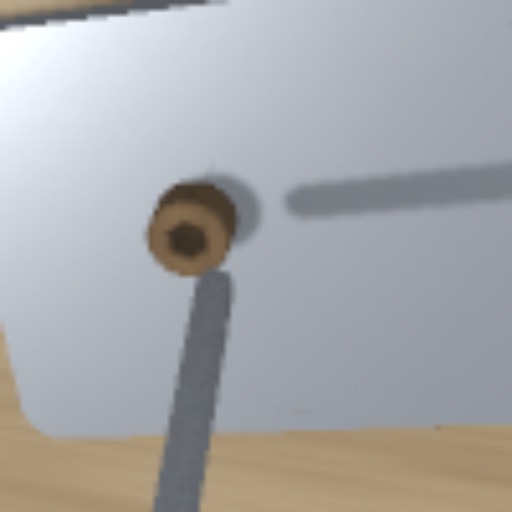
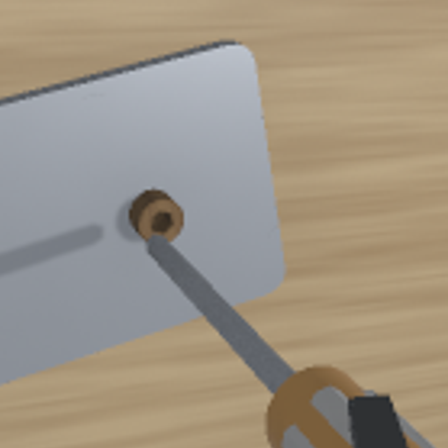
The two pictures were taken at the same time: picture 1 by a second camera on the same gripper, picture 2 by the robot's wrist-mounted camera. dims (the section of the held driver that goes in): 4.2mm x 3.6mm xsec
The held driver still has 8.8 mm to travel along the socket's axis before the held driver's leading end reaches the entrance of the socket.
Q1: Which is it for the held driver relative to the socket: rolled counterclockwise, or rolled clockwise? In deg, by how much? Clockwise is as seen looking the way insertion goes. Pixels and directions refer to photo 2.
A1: Can't tell exactly from this view: somewhere between 13 deg clockwise and 24 deg counterclockwise. A closer look or another angle would help.
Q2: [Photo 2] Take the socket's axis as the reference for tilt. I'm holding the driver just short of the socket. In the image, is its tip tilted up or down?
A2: Down
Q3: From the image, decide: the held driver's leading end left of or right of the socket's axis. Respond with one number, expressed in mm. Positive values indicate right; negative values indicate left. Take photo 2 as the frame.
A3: -4
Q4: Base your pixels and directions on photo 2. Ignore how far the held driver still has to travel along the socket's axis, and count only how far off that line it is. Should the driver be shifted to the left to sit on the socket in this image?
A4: No
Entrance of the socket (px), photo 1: x=187, y=241
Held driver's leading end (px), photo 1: x=215, y=282
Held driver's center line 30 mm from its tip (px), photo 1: x=185, y=457
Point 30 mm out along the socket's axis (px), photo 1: x=137, y=379
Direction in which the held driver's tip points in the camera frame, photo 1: [0.27, -0.54, 0.79]
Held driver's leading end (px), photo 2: x=155, y=243
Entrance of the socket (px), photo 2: x=162, y=223
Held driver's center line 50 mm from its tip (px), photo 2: x=252, y=348
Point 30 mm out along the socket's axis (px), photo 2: x=222, y=288
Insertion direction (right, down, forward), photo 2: [-0.35, -0.20, 0.92]
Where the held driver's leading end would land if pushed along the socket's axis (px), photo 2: x=139, y=226
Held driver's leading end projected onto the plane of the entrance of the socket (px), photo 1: x=227, y=244
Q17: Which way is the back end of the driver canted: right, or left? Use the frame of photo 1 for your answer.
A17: It's canted right.
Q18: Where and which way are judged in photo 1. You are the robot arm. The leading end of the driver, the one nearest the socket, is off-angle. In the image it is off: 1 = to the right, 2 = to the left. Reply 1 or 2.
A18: 2
